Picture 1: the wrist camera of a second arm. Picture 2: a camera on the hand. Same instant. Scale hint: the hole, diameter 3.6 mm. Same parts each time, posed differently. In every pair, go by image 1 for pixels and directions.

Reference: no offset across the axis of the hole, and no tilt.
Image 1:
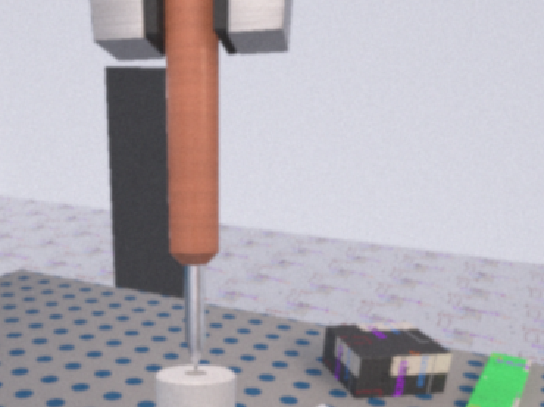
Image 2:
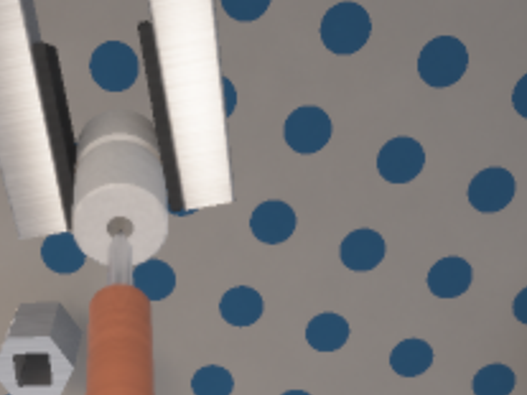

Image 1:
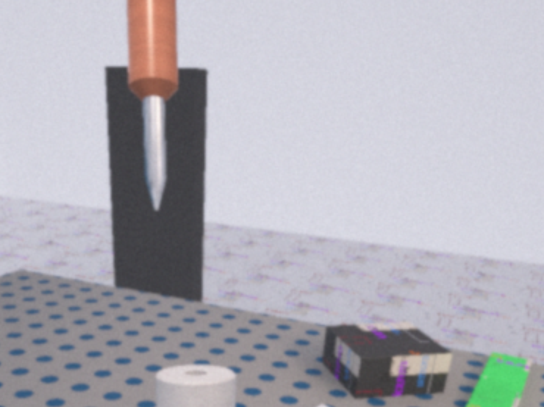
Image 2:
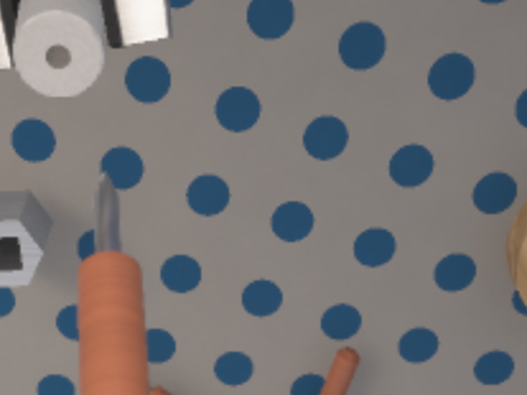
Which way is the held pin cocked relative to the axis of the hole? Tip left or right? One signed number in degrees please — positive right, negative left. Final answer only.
0

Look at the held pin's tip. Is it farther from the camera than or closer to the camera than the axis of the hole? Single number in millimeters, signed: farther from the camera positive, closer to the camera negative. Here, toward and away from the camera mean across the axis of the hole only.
4.7

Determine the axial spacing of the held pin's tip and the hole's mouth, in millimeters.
25.2 mm

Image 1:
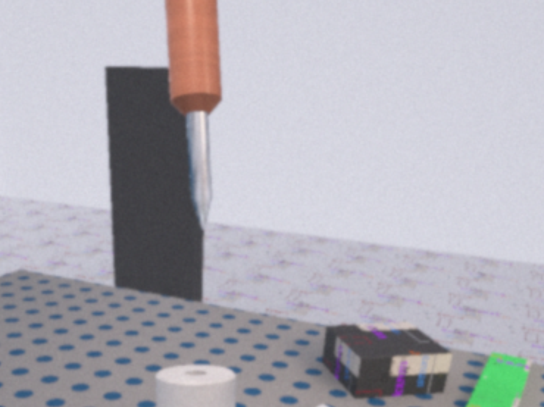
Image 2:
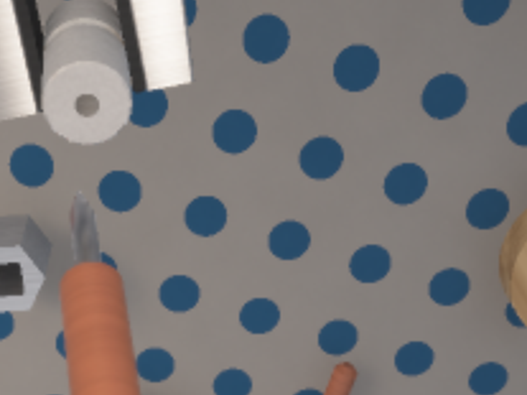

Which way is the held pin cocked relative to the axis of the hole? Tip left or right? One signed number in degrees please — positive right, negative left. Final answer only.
3

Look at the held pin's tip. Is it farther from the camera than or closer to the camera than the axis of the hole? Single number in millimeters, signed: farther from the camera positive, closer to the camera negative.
0.1

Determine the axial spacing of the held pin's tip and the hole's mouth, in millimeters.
22.2 mm

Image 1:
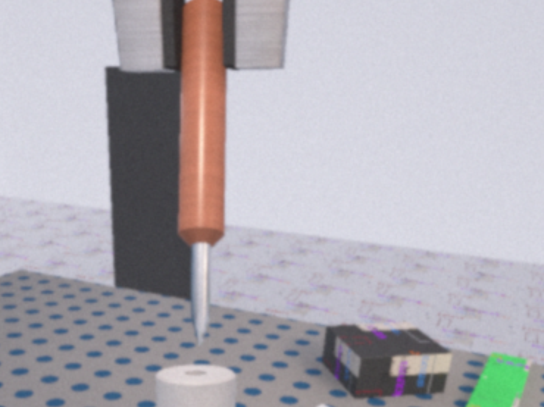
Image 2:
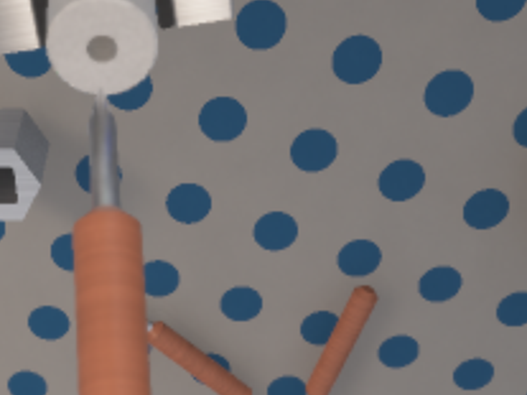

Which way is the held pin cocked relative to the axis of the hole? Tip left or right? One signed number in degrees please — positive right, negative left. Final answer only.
-2

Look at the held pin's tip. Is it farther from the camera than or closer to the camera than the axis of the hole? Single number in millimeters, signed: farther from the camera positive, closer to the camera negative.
2.4

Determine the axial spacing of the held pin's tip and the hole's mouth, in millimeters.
4.1 mm
